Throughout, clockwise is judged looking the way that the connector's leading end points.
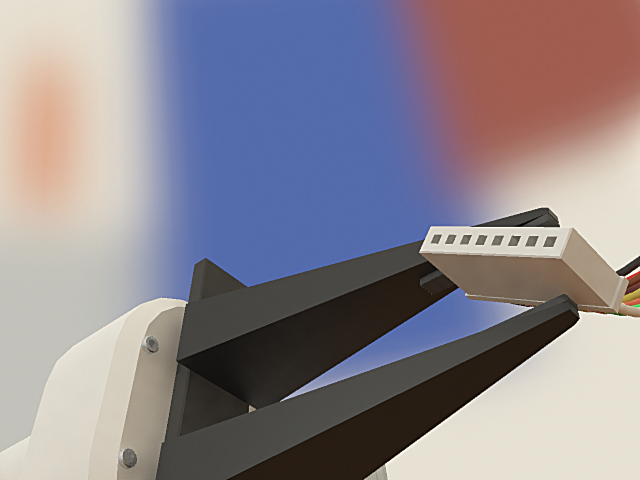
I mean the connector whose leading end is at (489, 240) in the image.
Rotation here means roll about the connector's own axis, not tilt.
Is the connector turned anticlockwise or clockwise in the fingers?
Anticlockwise

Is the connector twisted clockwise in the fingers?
No
